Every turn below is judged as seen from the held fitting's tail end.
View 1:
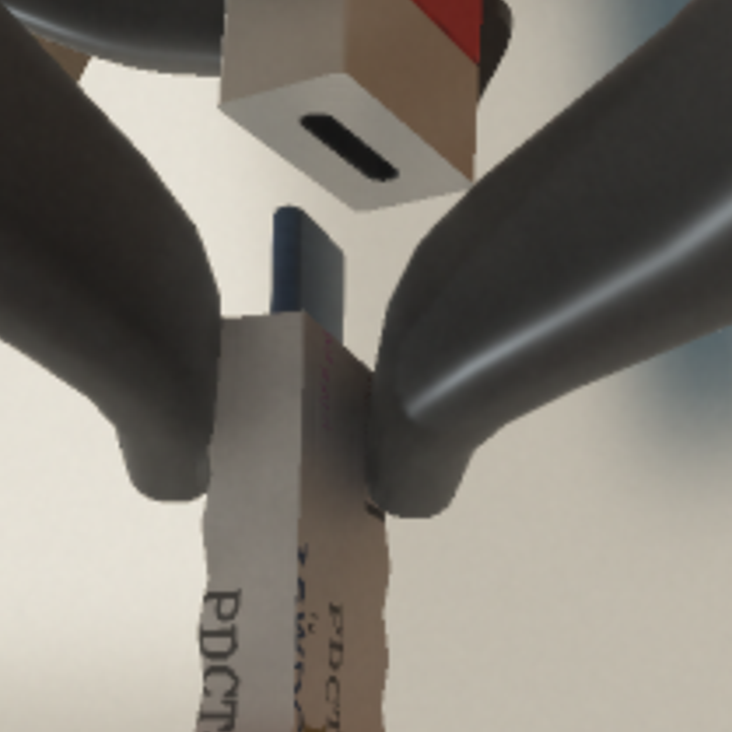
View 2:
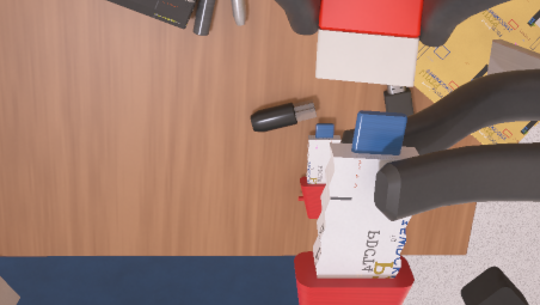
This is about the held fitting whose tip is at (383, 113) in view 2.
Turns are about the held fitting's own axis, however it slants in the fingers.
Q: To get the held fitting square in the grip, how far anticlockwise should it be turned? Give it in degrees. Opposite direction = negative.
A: -21
